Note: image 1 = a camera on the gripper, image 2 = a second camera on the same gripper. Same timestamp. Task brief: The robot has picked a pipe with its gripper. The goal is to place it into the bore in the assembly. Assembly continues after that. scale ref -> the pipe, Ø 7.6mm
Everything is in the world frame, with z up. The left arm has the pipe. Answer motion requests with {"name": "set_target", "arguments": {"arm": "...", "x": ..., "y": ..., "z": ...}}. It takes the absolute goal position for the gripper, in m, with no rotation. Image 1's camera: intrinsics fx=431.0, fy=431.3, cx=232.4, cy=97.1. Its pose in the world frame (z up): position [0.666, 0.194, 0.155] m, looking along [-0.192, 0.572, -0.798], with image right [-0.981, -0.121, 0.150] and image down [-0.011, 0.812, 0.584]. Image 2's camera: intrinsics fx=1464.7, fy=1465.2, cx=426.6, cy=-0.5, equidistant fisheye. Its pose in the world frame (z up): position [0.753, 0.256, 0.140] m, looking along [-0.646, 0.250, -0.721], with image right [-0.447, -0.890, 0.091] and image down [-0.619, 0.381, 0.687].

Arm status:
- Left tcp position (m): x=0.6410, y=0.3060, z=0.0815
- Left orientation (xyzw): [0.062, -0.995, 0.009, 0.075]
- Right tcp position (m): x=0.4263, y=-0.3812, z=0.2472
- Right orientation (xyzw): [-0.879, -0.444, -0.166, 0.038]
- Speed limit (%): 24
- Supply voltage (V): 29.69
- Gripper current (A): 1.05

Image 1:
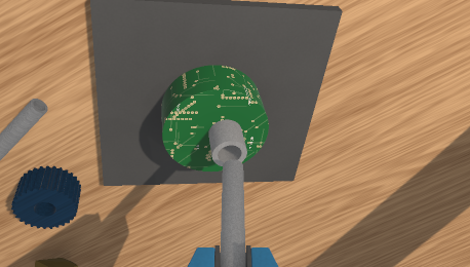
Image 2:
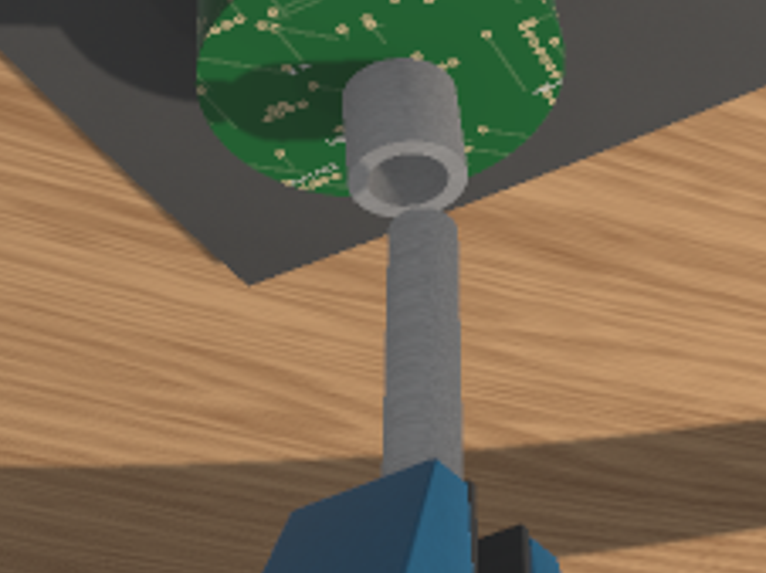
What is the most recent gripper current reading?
1.05 A
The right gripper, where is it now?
x=0.4263, y=-0.3812, z=0.2472
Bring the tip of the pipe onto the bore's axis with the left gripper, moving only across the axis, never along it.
{"name": "set_target", "arguments": {"arm": "left", "x": 0.6409, "y": 0.3072, "z": 0.0815}}
